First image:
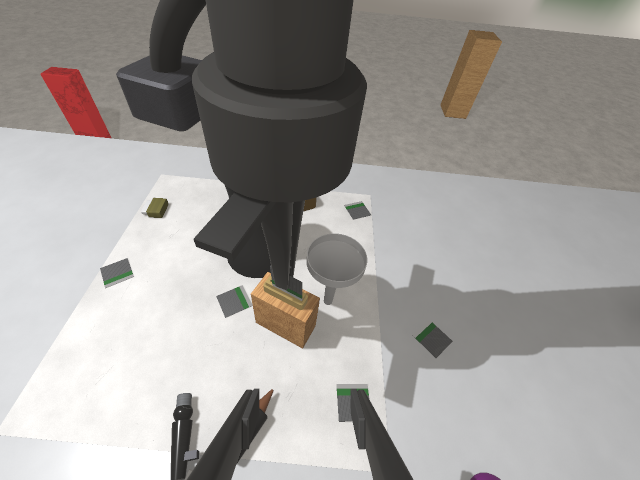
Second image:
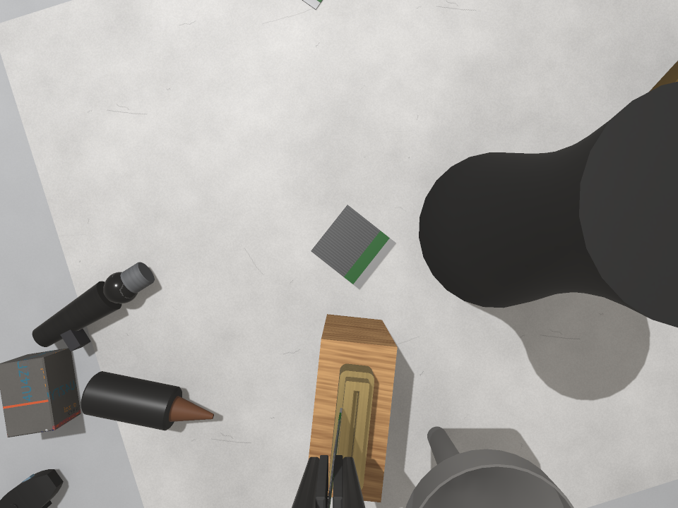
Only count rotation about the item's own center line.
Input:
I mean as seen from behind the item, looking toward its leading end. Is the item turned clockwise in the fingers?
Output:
yes
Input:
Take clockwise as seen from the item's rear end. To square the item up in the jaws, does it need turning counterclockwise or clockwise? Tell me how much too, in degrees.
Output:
7 degrees counterclockwise
